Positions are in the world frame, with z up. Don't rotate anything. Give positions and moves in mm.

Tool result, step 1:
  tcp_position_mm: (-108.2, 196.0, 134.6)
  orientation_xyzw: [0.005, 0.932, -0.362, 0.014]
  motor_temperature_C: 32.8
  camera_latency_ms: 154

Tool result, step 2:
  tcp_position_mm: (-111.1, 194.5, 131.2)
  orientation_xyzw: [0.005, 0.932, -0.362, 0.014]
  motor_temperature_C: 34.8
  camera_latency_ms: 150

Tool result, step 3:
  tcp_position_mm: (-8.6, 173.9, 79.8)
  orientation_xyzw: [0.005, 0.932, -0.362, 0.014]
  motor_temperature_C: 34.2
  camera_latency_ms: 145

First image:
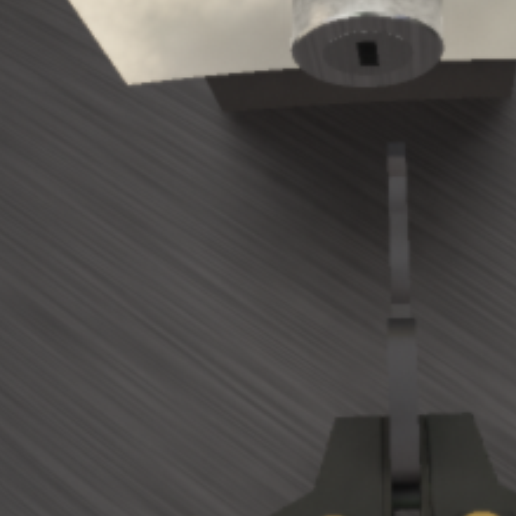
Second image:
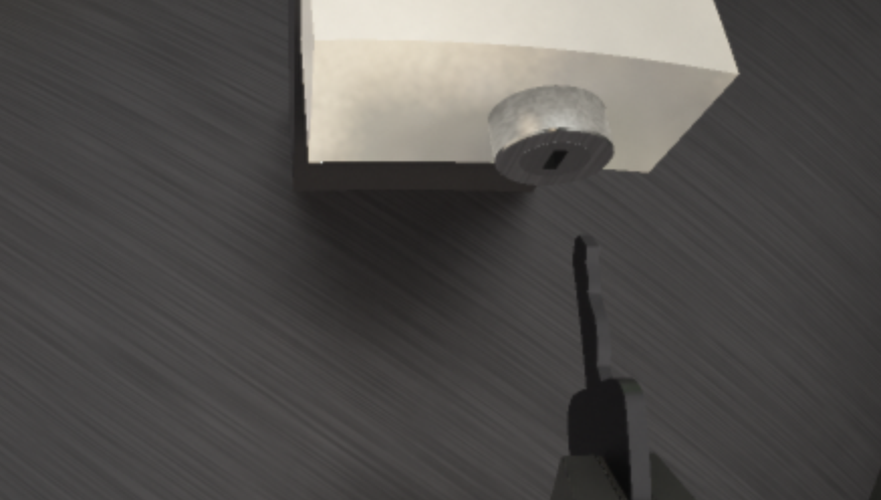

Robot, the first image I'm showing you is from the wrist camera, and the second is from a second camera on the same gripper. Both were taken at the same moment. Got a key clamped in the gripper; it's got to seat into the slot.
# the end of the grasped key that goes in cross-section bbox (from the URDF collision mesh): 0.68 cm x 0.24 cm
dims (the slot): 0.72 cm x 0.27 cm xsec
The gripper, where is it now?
(-8.6, 173.9, 79.8)
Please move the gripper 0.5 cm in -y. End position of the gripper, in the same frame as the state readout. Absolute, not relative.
(-8.6, 168.9, 79.8)
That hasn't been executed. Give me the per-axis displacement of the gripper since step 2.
(102.5, -20.6, -51.4)
